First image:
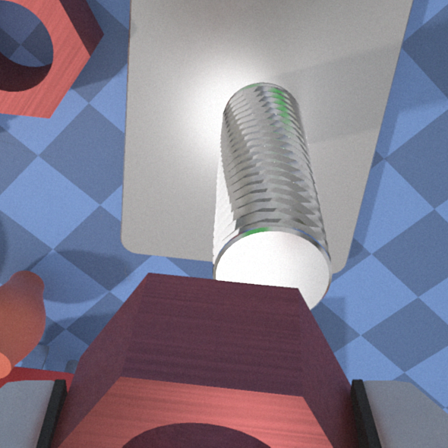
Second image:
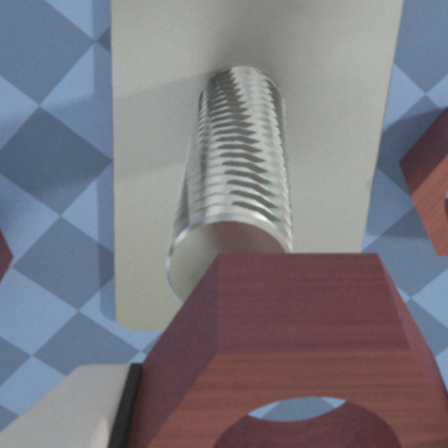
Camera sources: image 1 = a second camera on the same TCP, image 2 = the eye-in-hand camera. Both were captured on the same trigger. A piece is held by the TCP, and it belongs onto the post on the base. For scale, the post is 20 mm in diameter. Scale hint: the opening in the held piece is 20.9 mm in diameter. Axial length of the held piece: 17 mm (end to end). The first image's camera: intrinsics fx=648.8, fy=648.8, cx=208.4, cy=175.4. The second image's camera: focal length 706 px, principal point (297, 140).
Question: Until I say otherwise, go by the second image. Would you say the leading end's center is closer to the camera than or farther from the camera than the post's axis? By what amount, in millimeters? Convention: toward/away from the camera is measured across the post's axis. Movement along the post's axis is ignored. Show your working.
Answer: The second image: leading end at (291, 359), post at (229, 271)
The first image: leading end at (214, 370), post at (272, 278)
Let g be the gap along the axis, d the offset away from the second image's camera, and s the offset to the right in the second image
s ≈ 8.5 mm
In the second image it looks 10.4 mm out along the axis: 0.6 g + 0.8 d - 0.05 s = 10.4
In the first image it looks 11.9 mm out along the axis: 0.62 g - 0.78 d - 0.11 s = 11.9
Solving: g = 19.4 mm, d = -1.0 mm
=> 1.0 mm closer

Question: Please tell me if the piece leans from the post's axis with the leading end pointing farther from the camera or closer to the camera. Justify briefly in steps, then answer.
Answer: If it were straight, the piece would be seen about 43° from end-on
It's seen about 42° from end-on
Its rear end leans 43 - 42 = 1° closer to the camera, so its leading end points farther from the camera
=> farther

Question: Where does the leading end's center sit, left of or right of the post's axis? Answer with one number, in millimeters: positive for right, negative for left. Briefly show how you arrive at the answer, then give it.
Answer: Leading end at (291, 359), post at (229, 271)
Gap along the axis ≈ 19.5 mm
Pushed straight on, it lands at (286, 266)
Its miss has a component of 56.9 px right
Scale that way ≈ 6.66 px/mm
Offset = 56.9 / 6.66 = 8.5 mm
=> +8.5

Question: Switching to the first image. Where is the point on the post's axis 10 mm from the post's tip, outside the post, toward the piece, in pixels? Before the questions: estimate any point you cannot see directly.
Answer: (275, 320)

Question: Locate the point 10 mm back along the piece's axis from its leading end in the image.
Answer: (208, 432)

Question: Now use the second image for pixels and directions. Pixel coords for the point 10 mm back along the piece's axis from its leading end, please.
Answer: (298, 421)

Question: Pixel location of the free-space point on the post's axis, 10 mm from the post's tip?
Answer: (226, 315)

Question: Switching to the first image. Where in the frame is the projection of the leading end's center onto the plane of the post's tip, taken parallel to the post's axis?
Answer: (219, 280)

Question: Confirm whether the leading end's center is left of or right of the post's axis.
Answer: left

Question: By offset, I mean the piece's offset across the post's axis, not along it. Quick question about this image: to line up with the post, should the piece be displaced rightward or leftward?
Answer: It should be displaced rightward.

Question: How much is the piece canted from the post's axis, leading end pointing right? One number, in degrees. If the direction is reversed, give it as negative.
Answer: +3

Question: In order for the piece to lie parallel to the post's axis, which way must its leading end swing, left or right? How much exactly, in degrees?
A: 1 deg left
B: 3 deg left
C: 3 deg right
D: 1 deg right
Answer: B

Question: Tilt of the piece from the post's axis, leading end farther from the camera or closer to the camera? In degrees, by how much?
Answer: 1 deg closer
